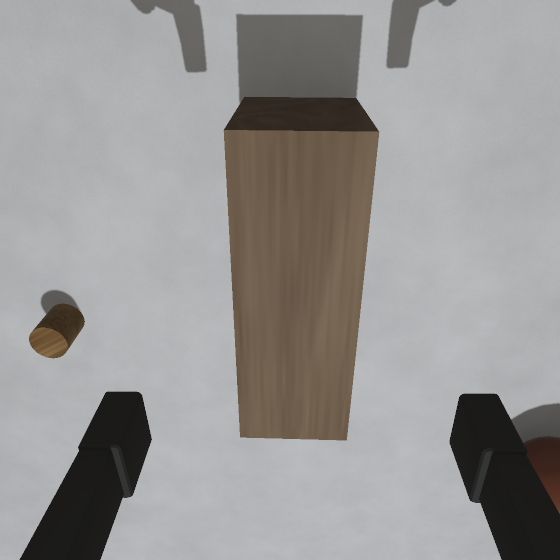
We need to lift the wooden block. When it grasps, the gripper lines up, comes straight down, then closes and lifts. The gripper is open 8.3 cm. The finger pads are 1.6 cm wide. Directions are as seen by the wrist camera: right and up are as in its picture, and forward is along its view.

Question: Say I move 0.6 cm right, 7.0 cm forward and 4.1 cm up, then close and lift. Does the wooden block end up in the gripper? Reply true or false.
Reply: false

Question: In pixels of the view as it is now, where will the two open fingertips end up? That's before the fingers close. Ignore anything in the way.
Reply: (207, 272) and (405, 271)

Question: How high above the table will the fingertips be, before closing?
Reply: 9.1 cm

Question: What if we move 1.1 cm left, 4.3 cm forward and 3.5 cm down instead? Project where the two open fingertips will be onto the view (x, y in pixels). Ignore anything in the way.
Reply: (151, 478) and (379, 480)

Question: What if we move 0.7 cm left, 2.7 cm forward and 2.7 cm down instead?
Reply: (149, 473) and (401, 476)
